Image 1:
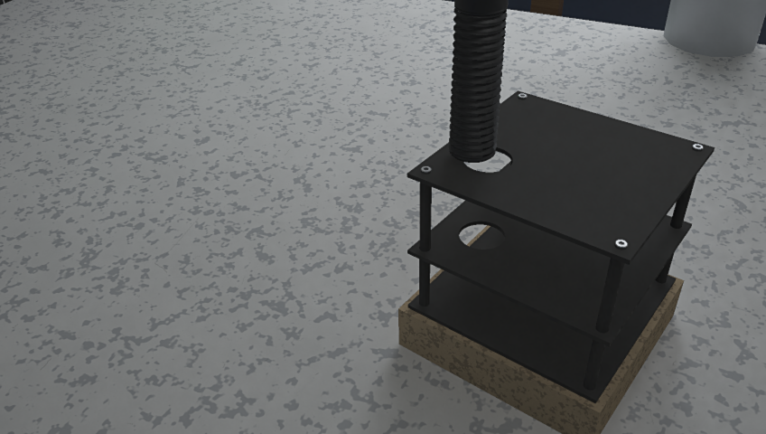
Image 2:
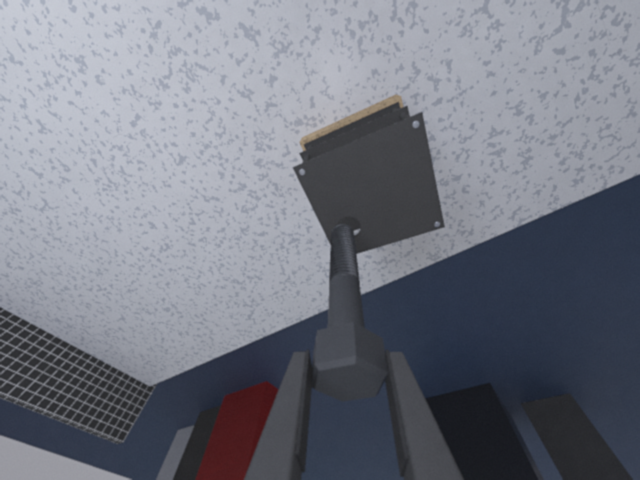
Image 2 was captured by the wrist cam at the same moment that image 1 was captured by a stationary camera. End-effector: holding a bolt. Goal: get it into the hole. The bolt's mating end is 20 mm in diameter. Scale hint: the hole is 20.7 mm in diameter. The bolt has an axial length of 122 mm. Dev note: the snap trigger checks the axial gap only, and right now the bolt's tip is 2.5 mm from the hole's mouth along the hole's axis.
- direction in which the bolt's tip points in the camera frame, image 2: [0.05, -0.55, 0.83]
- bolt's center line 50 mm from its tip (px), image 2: (344, 273)
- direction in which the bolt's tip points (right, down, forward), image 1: [0.03, 0.81, 0.59]
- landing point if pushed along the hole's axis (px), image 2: (342, 232)
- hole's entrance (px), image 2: (348, 227)
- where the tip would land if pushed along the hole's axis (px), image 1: (471, 156)
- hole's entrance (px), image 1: (487, 158)
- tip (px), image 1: (472, 151)
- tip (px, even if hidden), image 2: (342, 233)
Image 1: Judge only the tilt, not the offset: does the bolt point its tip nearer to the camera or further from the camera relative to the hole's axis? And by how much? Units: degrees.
0 degrees
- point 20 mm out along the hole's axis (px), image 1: (490, 115)
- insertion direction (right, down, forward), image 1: [0.03, 0.81, 0.59]
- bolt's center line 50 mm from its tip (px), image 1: (479, 36)
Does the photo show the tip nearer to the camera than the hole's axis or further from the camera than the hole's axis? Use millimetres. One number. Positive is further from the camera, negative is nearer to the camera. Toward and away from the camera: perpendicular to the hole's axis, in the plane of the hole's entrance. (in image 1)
1.1
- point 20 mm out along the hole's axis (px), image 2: (349, 240)
